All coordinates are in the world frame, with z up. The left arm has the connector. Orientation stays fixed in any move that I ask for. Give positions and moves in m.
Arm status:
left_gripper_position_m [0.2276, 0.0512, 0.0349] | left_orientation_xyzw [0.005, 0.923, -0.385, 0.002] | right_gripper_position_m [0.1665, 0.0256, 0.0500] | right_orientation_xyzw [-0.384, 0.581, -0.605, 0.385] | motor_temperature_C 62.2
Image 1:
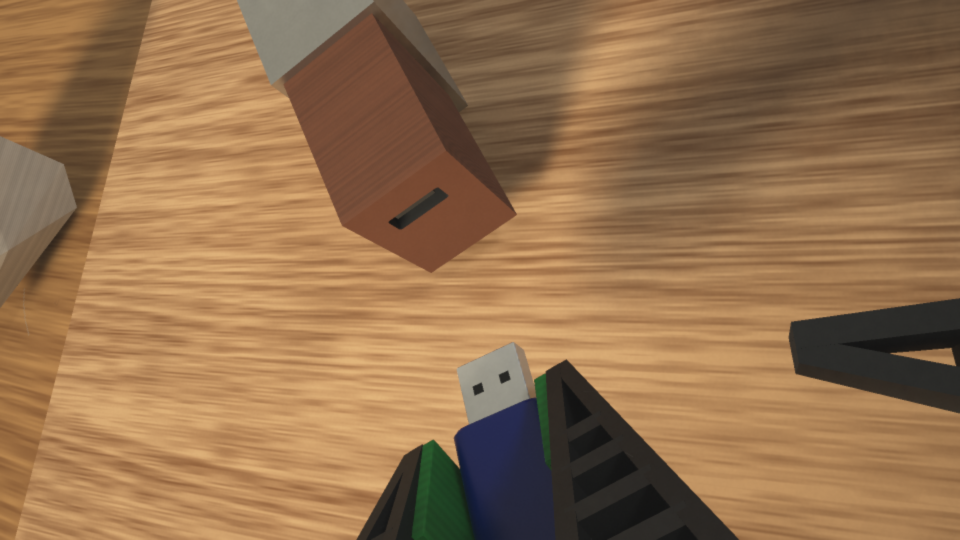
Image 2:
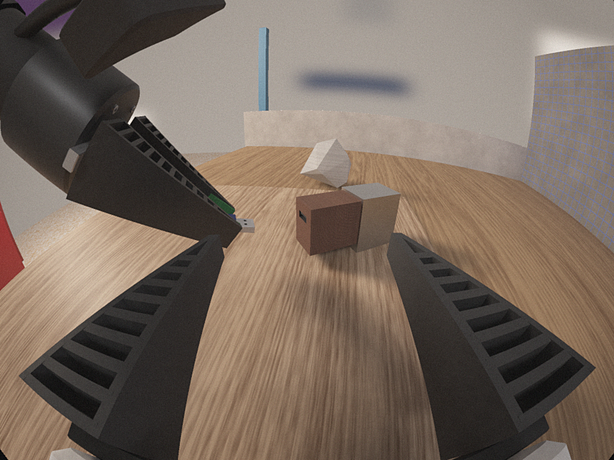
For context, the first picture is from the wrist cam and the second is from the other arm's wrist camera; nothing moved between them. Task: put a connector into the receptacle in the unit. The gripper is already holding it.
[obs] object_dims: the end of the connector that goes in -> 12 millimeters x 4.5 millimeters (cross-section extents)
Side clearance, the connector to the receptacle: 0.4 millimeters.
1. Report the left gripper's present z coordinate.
0.0349 m

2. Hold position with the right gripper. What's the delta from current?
[0.0000, 0.0000, 0.0000]
